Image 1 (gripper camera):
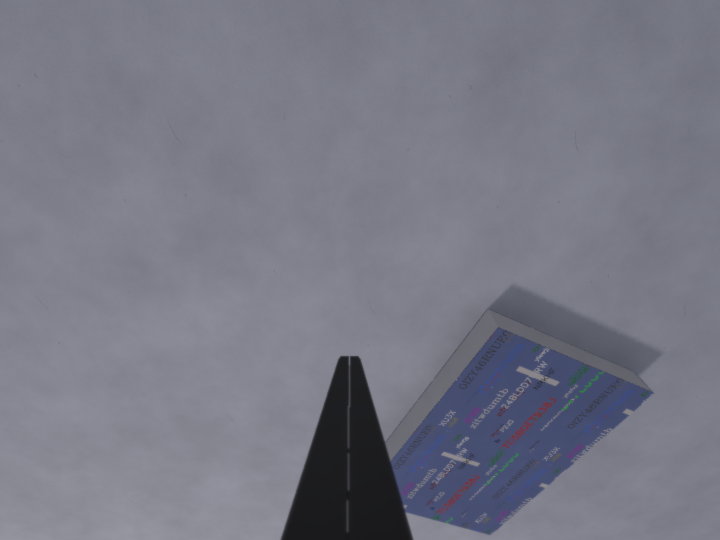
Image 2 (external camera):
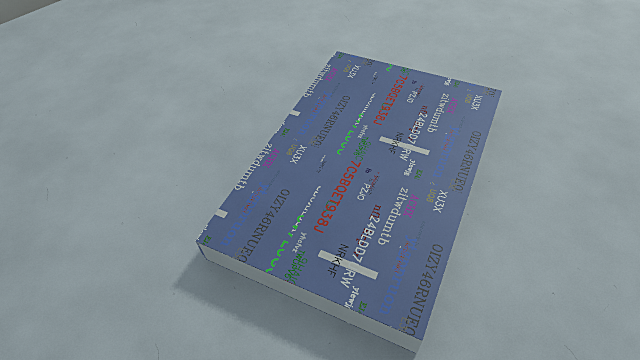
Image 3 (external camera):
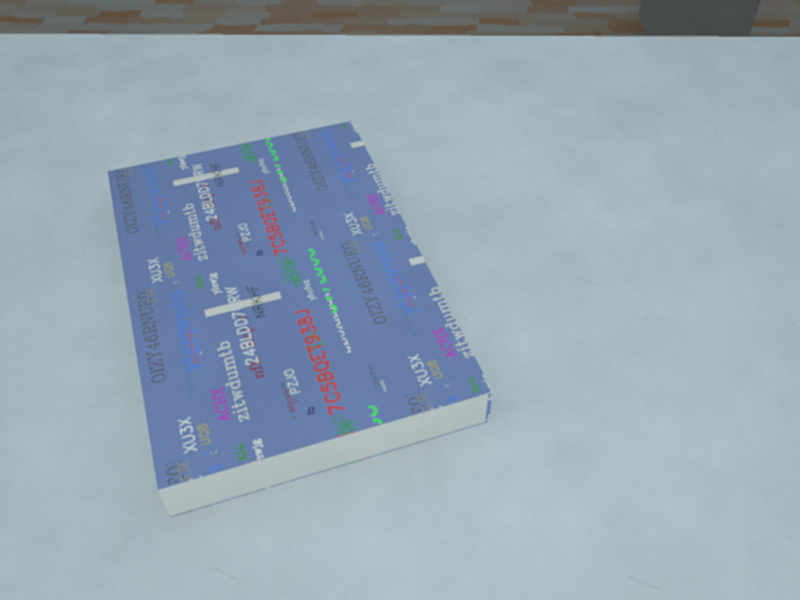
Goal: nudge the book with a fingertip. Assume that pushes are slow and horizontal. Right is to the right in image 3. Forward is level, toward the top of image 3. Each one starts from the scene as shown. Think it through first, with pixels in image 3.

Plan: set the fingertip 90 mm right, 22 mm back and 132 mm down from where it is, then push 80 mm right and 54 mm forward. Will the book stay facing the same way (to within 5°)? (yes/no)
Center of mass: (277, 282)
Path: (24, 218) to (185, 157)
Looking along the push, its line passes 119 mm left of the center of mass.
Pushing on the left turns it clockwise.
Answer: no

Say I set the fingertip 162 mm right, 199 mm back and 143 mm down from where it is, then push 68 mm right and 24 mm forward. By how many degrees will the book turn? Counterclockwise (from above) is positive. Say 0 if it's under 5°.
Center of mass: (277, 282)
Path: (73, 520) to (245, 469)
Looking along the push, its line passes 100 mm right of the center of mass.
Pushing on the right turns it counterclockwise.
Answer: 13

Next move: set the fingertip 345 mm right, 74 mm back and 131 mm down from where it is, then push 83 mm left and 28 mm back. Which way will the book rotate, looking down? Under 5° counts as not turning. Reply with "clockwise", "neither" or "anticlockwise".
Center of mass: (277, 282)
Path: (493, 281) to (326, 325)
Looking along the push, its line passes 42 mm left of the center of mass.
Pushing on the left turns it clockwise.
Answer: clockwise

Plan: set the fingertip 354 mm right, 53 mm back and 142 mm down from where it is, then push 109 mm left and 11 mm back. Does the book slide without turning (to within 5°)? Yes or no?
Center of mass: (277, 282)
Path: (505, 267) to (299, 283)
Looking along the push, its line passes 3 mm right of the center of mass.
That leaves almost no lever to turn it.
Answer: Yes

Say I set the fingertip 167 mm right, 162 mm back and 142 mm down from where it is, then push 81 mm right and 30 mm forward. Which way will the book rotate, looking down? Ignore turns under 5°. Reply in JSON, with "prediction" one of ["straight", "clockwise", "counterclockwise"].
Center of mass: (277, 282)
Path: (105, 443) to (293, 388)
Looking along the push, its line passes 65 mm right of the center of mass.
Pushing on the right turns it counterclockwise.
Answer: {"prediction": "counterclockwise"}

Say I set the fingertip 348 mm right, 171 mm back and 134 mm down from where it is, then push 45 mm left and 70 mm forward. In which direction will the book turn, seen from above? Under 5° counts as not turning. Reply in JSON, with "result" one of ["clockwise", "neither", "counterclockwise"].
Center of mass: (277, 282)
Path: (516, 449) to (409, 325)
Looking along the push, its line passes 39 mm right of the center of mass.
Pushing on the right turns it counterclockwise.
Answer: {"result": "counterclockwise"}
